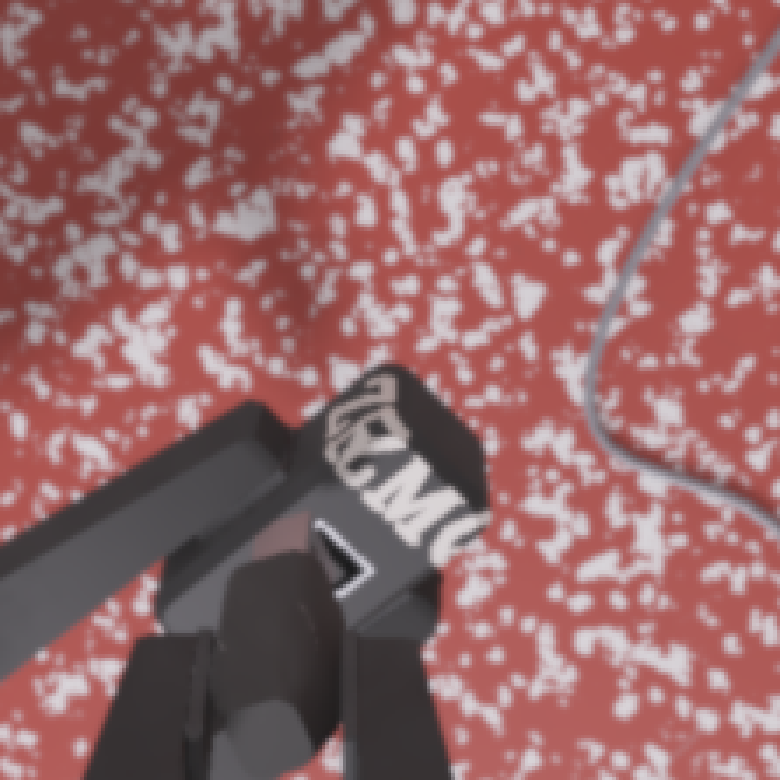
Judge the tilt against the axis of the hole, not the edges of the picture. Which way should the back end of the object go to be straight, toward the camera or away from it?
Away from the camera, by 4°.
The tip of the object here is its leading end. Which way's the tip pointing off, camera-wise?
Away from the camera.
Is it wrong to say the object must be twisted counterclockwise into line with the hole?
No
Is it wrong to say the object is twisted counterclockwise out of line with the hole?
Yes
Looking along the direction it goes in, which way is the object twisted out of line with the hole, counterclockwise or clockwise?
It's twisted 23° clockwise out of line.
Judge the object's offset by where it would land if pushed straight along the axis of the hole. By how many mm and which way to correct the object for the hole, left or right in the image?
4 mm right
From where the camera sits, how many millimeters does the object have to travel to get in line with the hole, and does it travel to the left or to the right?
4 mm, to the right
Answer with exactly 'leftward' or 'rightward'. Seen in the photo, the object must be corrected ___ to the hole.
rightward
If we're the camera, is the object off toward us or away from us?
toward us
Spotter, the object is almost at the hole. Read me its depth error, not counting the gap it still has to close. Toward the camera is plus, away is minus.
+7 mm
